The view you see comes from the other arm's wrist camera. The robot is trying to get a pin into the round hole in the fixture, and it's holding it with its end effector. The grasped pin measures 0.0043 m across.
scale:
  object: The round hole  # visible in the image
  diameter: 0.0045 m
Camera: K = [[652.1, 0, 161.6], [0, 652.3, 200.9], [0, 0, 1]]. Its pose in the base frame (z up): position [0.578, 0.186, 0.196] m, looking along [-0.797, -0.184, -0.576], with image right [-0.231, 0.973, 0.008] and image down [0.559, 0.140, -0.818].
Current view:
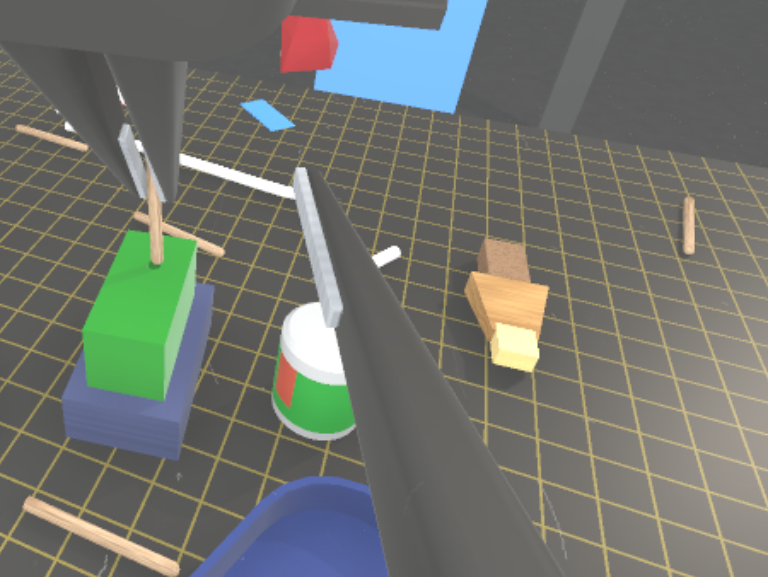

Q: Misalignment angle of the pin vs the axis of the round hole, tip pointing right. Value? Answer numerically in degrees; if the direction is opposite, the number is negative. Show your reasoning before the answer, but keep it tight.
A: Tip at (157, 262)
30 mm back along its center line: (154, 190)
If it were straight, that would be at (158, 191)
The difference has a component of 4.0 px left
At about 3.12 px/mm, that's 4.0 / 3.12 = 1.3 mm
Its tail end leans asin(1.3 / 30) = 2° that way, so its tip points right
Final answer: +2
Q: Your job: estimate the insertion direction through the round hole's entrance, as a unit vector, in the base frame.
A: [0.00, 0.00, -1.00]
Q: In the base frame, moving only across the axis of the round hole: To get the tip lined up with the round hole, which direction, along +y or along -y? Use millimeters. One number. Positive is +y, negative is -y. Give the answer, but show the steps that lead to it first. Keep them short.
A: Move right ≈ -1.1 mm, along [-0.24, 0.97, 0.00]
Move to the far side ≈ 0.3 mm, along [-0.97, -0.24, 0.00]
y: -1.1 × 0.97 + 0.3 × -0.24 = -1.1 mm
Final answer: -1.1
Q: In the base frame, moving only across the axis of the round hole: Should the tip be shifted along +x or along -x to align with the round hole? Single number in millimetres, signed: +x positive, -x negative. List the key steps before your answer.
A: Move right ≈ -1.1 mm, along [-0.24, 0.97, 0.00]
Move to the far side ≈ 0.3 mm, along [-0.97, -0.24, 0.00]
x: -1.1 × -0.24 + 0.3 × -0.97 = 0.0 mm
Final answer: 0.0
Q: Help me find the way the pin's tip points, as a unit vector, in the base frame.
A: [0.00, 0.04, -1.00]
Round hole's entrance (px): (154, 264)
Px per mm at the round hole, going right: 2.9
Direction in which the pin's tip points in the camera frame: [0.03, 0.82, 0.56]
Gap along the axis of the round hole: 1.1 mm
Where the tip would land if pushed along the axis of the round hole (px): (157, 265)
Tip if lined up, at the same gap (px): (154, 262)
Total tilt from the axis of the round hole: 3 degrees
